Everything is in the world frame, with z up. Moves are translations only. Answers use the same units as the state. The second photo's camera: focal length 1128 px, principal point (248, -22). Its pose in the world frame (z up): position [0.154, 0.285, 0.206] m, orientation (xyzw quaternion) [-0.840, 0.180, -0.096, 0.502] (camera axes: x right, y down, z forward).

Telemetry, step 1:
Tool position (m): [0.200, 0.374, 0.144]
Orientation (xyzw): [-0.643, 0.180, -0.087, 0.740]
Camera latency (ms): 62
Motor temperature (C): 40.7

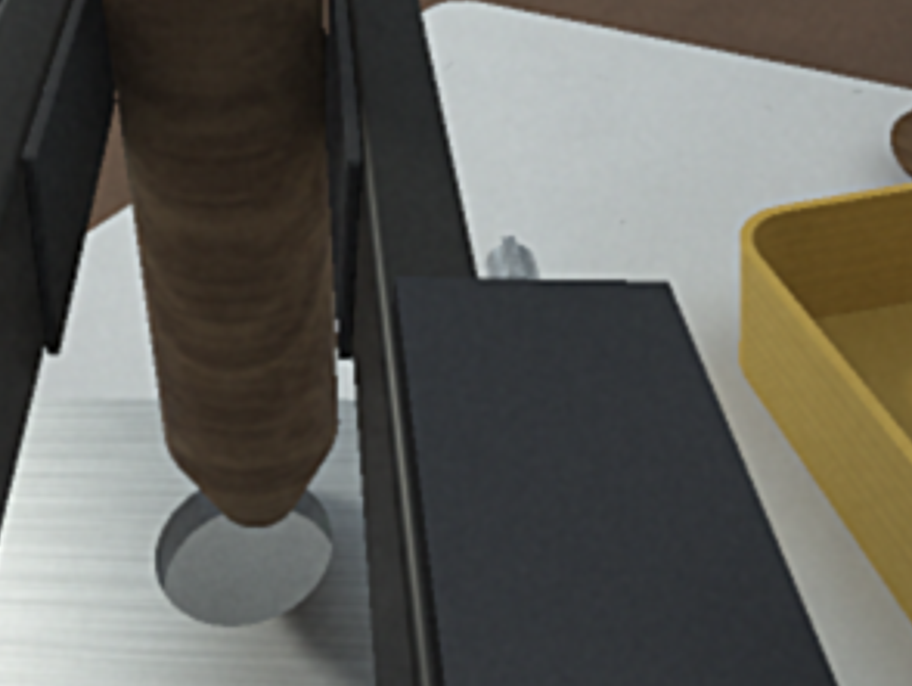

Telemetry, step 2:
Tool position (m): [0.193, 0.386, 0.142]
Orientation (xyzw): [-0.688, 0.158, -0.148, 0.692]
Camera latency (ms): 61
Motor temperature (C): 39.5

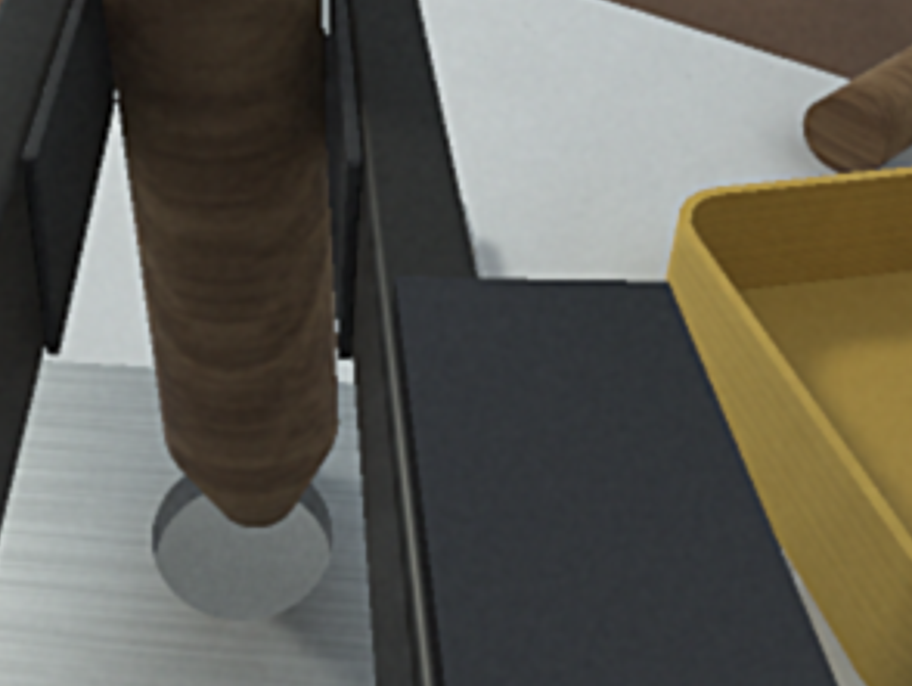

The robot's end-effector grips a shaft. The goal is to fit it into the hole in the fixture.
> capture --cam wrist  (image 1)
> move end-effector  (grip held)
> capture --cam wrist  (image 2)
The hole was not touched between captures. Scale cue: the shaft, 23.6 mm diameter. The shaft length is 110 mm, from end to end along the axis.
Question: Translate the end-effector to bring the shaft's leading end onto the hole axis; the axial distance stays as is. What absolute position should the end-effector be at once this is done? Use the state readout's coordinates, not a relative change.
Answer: [0.189, 0.381, 0.142]
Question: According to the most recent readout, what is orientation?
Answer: [-0.688, 0.158, -0.148, 0.692]
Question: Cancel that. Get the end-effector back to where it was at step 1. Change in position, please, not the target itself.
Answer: [0.007, -0.012, 0.002]
